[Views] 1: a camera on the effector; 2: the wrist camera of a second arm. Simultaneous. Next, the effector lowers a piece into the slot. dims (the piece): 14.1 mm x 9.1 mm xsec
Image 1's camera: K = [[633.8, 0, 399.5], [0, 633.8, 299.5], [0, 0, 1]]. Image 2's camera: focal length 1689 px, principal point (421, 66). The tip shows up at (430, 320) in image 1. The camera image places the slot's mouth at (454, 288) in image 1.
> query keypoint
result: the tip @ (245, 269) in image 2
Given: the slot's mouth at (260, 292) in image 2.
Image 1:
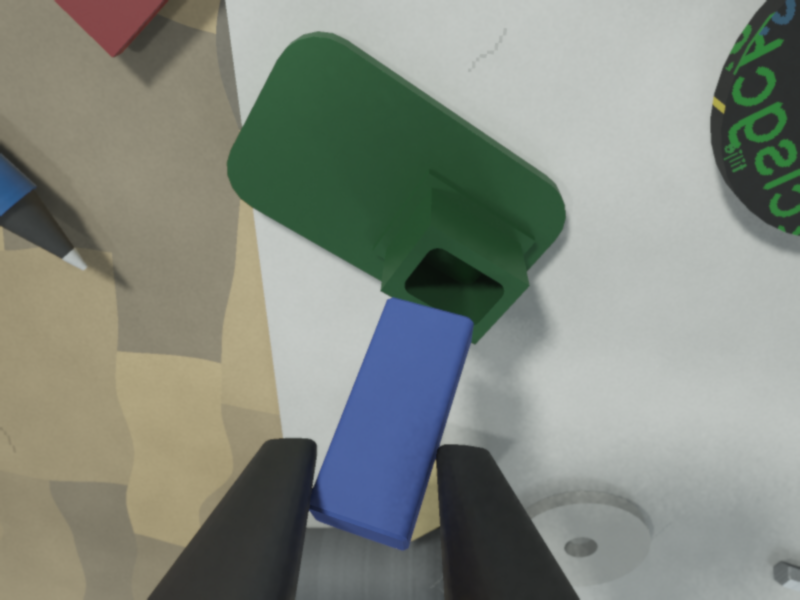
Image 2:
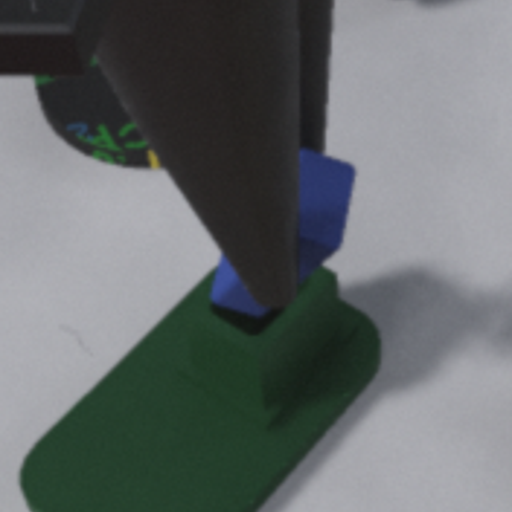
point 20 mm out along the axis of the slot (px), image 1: (456, 361)
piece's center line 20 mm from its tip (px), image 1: (389, 436)
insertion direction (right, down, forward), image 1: [0.05, -0.55, 0.83]
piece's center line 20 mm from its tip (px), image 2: (288, 229)
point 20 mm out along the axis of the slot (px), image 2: (251, 215)
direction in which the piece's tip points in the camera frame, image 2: [-0.40, 0.40, 0.82]
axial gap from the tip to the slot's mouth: 11.3 mm
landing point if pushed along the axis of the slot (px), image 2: (251, 312)
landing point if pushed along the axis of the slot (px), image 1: (431, 282)
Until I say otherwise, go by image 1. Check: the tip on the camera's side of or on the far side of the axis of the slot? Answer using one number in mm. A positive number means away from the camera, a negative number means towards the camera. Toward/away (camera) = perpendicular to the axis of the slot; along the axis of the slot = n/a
-1.3
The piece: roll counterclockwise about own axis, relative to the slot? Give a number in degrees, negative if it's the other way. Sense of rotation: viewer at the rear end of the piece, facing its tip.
30
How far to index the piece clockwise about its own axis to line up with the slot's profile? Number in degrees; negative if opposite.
30
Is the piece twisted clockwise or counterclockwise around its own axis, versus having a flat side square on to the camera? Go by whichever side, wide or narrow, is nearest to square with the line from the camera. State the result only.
counterclockwise
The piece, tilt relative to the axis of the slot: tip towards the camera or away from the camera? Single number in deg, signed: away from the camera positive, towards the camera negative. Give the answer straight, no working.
-26
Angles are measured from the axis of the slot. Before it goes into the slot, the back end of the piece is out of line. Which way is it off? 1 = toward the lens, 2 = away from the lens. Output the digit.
2
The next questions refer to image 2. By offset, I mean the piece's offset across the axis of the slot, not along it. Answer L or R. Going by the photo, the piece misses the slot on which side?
L
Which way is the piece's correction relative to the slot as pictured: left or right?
Right
